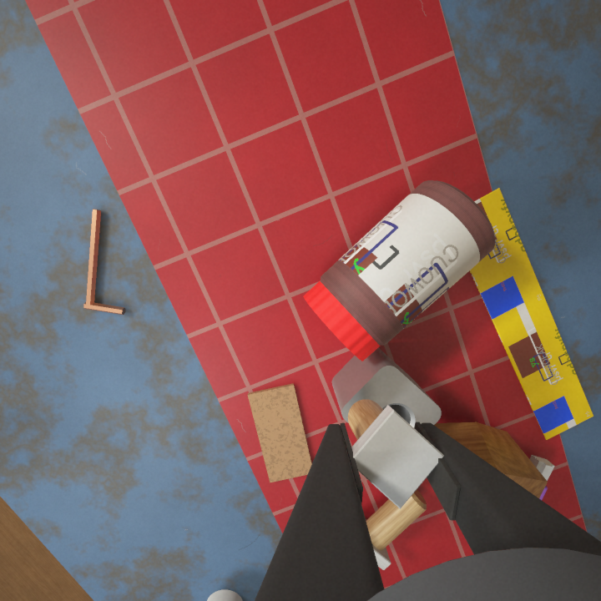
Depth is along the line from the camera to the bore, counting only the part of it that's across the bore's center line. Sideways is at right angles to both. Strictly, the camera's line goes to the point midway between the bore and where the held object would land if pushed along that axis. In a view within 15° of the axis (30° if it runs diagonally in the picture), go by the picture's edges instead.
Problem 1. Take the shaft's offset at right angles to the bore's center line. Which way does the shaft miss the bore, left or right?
left
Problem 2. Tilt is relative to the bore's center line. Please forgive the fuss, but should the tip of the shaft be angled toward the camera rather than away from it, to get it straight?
Yes
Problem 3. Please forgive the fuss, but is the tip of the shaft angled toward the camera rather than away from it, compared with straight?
No
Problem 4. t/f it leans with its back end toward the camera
true
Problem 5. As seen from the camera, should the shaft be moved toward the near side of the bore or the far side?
far
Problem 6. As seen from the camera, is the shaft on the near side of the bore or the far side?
near
